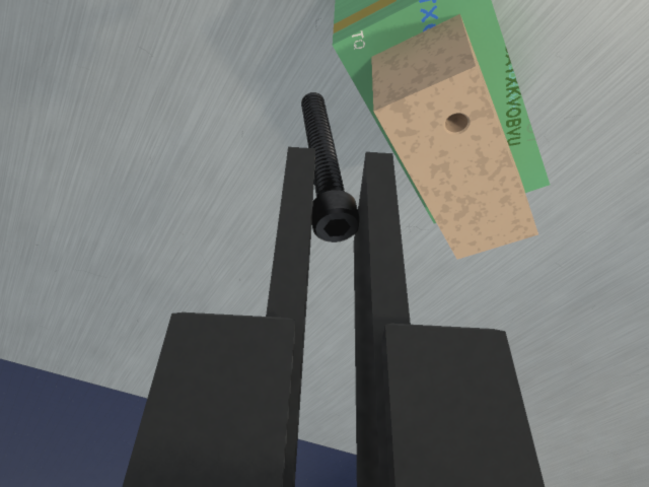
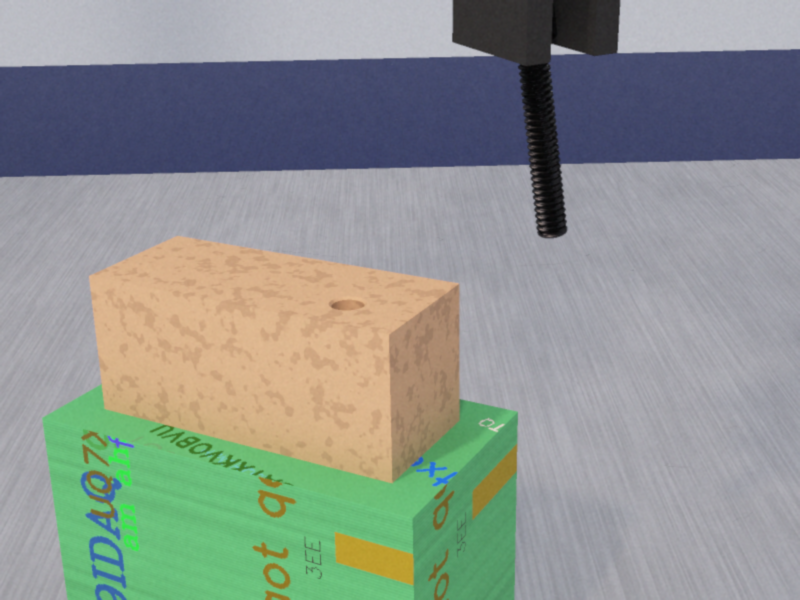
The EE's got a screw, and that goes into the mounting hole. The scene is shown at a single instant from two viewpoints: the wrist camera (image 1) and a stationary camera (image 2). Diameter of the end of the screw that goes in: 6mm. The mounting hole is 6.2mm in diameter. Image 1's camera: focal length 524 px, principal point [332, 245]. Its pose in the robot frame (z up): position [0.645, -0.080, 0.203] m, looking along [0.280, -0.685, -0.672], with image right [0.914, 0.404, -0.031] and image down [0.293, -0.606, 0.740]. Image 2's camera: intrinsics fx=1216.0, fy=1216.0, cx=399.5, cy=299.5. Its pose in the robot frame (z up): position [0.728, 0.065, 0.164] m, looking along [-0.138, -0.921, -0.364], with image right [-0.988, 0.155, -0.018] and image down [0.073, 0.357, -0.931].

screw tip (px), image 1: [312, 102]
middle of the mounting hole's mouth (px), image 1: [456, 123]
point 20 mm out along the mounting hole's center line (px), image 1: [467, 170]
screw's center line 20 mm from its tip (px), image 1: [322, 152]
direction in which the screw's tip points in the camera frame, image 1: [-0.13, -0.73, 0.67]
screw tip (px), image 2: [552, 232]
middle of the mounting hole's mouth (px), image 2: [347, 303]
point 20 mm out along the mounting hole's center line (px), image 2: [344, 199]
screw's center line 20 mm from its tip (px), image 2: [541, 133]
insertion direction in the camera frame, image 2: [0.02, 0.93, 0.36]
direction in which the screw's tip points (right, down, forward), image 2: [0.15, 0.88, 0.44]
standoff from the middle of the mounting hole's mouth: 9.6 mm
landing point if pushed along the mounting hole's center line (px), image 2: [551, 279]
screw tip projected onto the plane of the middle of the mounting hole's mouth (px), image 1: [314, 81]
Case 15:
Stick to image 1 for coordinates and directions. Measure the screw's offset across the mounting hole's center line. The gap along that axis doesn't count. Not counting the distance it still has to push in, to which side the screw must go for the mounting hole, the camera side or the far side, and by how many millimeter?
To the far side, 17.4 mm.
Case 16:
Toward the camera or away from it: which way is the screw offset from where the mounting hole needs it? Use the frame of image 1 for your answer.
Toward
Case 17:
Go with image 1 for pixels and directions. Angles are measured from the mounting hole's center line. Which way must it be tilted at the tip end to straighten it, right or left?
right
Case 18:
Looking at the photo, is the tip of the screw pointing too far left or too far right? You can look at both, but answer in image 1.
It's pointing too far left.
